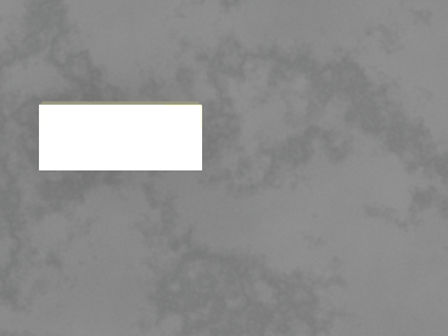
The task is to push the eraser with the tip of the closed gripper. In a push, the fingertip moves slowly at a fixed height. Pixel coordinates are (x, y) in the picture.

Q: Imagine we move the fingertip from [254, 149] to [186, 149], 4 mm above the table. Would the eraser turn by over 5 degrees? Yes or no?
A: No
